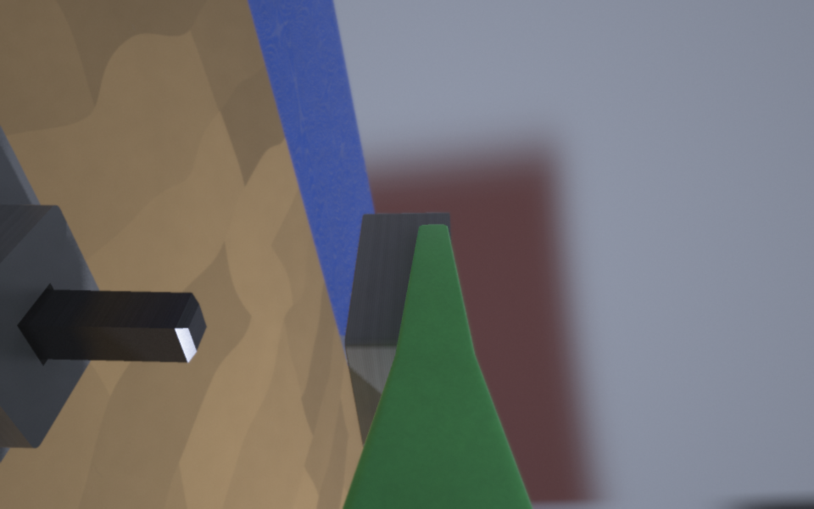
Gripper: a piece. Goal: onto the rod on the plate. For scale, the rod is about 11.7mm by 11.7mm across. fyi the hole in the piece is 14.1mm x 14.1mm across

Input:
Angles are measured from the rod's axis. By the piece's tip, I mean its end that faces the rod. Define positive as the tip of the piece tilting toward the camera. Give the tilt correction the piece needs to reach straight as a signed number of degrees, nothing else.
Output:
2

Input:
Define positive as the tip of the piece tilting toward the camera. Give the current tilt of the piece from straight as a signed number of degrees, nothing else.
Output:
-2

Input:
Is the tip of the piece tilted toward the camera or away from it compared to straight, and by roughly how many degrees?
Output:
Away from the camera, 2°

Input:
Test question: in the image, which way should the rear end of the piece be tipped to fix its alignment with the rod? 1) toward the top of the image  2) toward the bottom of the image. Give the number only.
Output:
2

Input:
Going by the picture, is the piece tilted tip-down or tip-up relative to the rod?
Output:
tip-down

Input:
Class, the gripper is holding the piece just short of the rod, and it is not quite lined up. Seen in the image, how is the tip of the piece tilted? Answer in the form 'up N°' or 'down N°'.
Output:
down 2°

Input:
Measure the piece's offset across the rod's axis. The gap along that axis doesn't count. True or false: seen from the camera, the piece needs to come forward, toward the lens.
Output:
True
